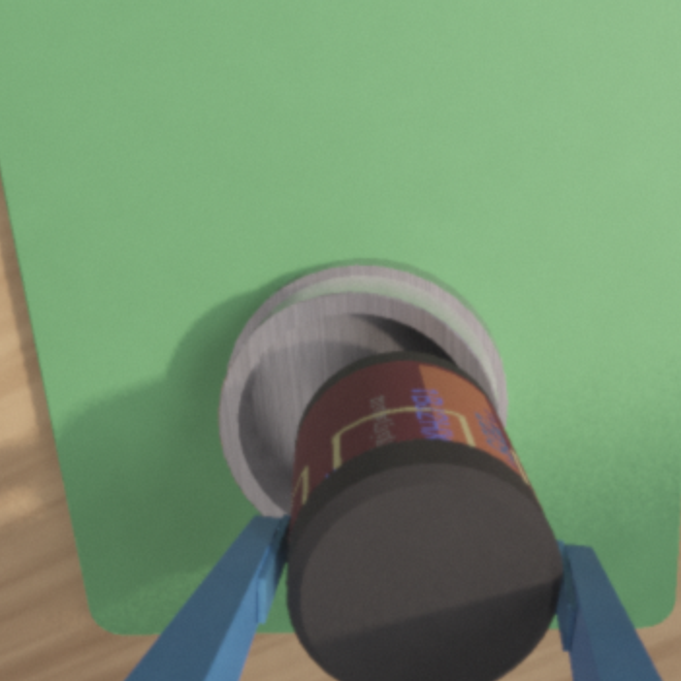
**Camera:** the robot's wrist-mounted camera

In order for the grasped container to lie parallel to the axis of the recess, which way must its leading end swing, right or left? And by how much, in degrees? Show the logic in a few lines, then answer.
Leading end at (398, 445)
50 mm back along its center line: (426, 591)
If it were straight, that would be at (374, 585)
The difference has a component of 52.2 px right
At about 7.28 px/mm, that's 52.2 / 7.28 = 7.2 mm
Its tail end leans asin(7.2 / 50) = 8° that way, so its leading end points left
Answer: Right, 8°
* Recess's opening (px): (358, 431)
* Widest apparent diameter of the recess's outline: 243 px
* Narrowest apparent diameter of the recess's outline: 223 px
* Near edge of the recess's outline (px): (384, 316)
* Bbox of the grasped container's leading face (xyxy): [306, 358, 489, 526]
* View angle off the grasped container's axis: 24°
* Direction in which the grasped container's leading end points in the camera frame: [-0.10, -0.38, 0.92]
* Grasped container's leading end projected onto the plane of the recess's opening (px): (401, 434)
